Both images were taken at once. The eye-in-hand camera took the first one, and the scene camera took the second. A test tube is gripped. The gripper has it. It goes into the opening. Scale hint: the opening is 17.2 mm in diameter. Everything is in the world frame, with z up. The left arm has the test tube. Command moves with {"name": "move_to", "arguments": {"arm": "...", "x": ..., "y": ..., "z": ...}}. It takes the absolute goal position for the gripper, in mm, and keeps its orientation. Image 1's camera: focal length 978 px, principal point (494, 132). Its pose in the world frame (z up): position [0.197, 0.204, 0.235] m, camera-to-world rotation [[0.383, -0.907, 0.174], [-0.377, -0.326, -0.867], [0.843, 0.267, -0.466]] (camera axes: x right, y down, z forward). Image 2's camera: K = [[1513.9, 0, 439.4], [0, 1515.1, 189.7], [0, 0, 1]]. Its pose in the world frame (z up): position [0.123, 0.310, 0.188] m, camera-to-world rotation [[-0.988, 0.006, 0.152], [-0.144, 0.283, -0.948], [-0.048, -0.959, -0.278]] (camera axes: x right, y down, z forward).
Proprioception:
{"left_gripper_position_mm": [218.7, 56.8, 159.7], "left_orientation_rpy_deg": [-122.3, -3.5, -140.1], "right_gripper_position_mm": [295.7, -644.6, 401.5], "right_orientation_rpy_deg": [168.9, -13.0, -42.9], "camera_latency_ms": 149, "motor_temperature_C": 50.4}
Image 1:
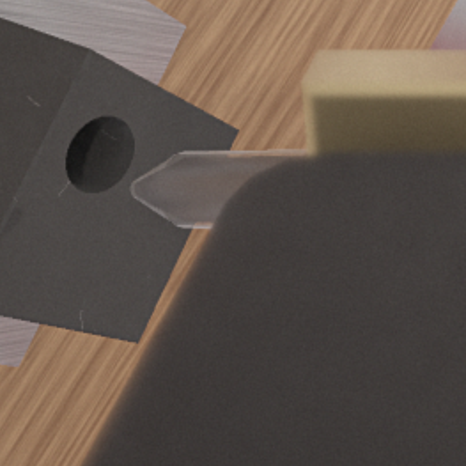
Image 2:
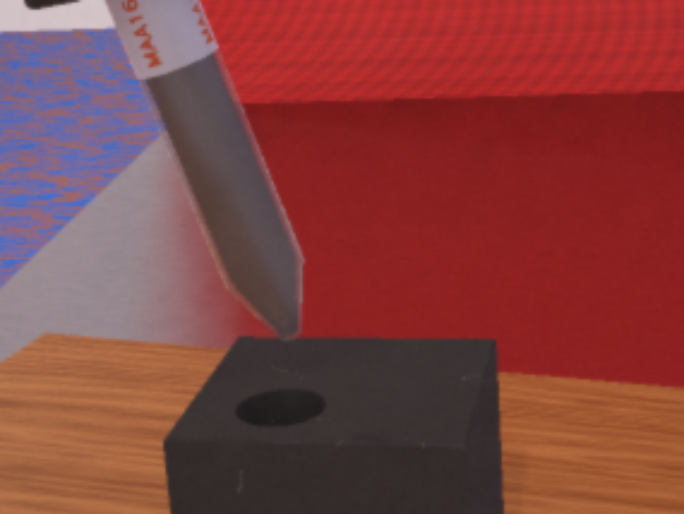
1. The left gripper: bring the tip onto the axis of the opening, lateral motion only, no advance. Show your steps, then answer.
Now at [218.7, 56.8, 159.7]
Move by [3.5, -1.1, 0.0]
x: 218.7 + 3.5 = 222.2
y: 56.8 - 1.1 = 55.7
z: 159.7 + 0.0 = 159.7
Answer: {"name": "move_to", "arguments": {"arm": "left", "x": 222.2, "y": 55.7, "z": 159.7}}
